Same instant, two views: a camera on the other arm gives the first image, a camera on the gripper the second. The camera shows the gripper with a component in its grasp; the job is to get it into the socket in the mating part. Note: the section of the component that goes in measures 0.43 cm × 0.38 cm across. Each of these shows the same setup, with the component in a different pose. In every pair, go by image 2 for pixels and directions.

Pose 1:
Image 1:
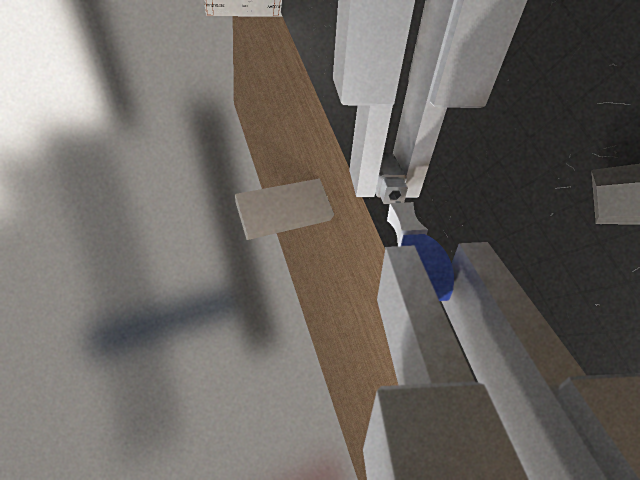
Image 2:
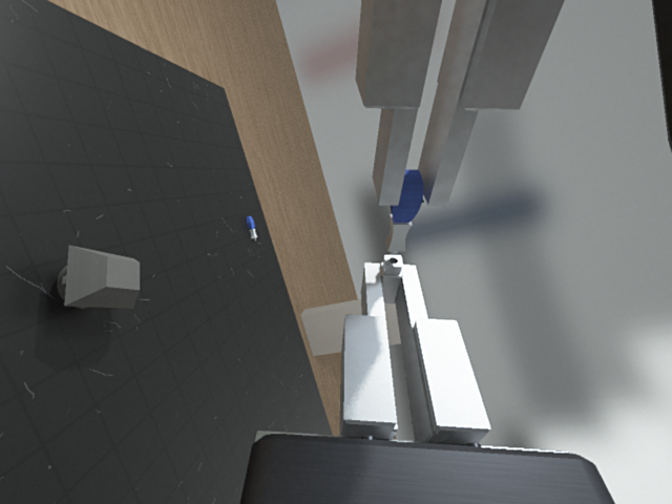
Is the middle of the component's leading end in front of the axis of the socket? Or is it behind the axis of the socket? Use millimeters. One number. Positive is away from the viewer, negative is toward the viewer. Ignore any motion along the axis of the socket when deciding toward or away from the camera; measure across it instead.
2.1
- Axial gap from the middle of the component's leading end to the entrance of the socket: 2.7 mm

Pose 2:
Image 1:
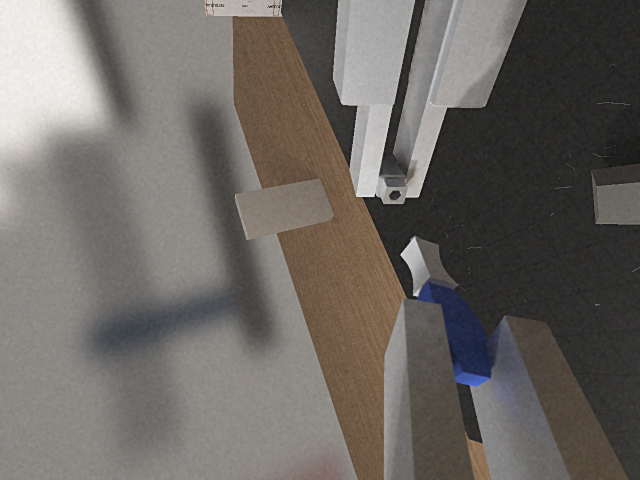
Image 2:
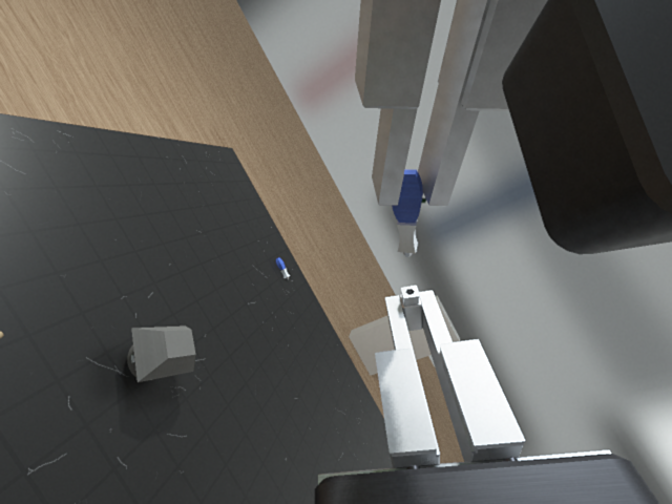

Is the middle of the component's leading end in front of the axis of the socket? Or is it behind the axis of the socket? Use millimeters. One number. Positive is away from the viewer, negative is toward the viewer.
0.3
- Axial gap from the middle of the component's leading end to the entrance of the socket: 27.0 mm

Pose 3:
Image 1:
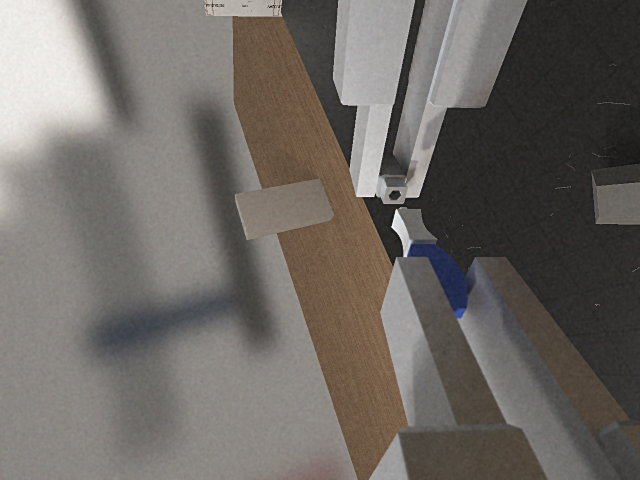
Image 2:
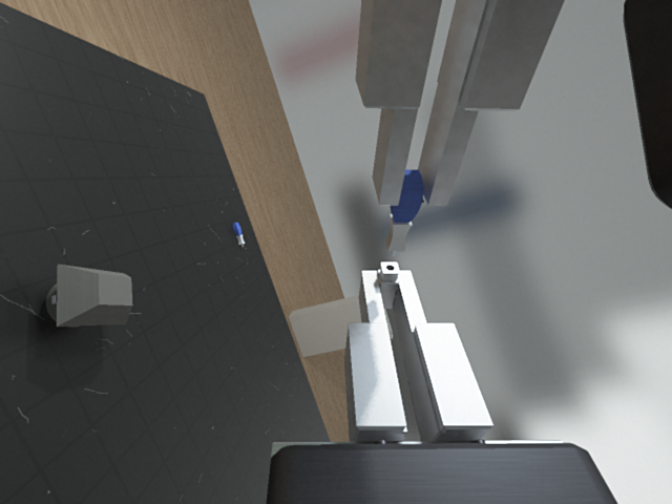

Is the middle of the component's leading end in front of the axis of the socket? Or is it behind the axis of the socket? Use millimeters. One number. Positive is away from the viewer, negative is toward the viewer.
0.0
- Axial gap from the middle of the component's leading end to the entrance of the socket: 10.2 mm

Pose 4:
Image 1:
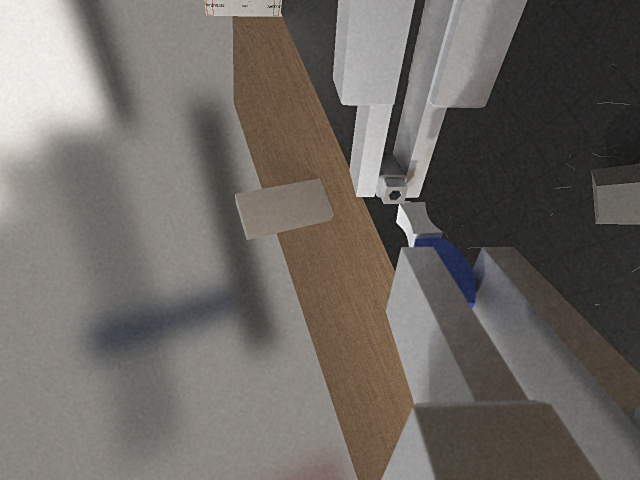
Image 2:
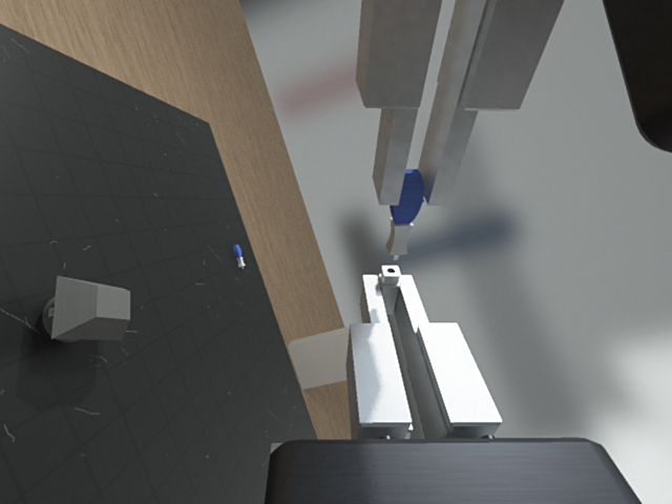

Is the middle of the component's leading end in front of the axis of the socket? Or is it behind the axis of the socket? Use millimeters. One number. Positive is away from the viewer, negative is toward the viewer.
-3.4
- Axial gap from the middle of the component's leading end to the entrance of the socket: 11.3 mm

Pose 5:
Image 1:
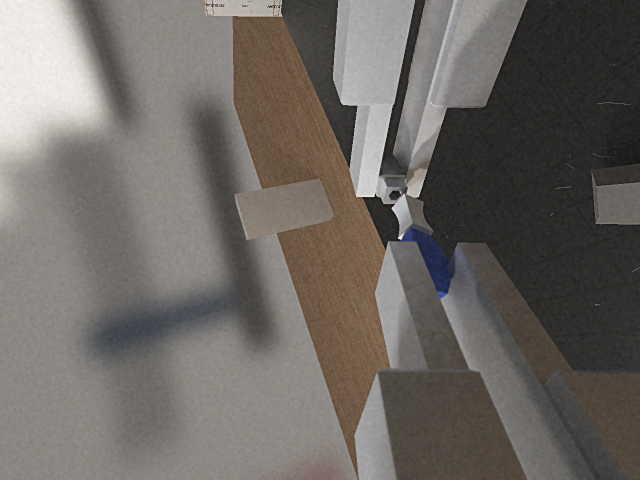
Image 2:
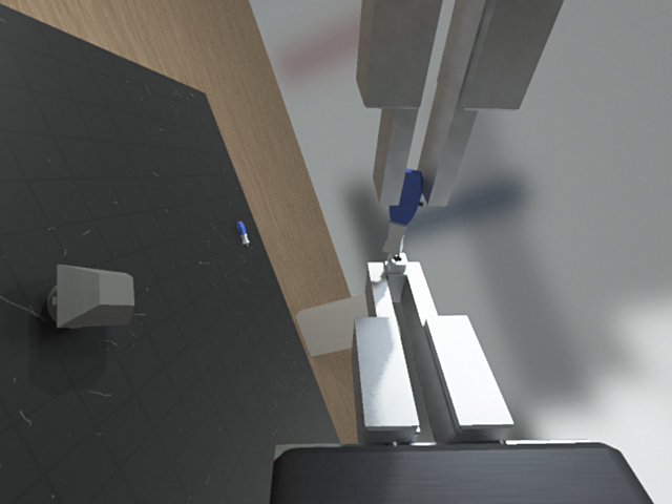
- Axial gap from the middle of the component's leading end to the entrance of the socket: 0.8 mm
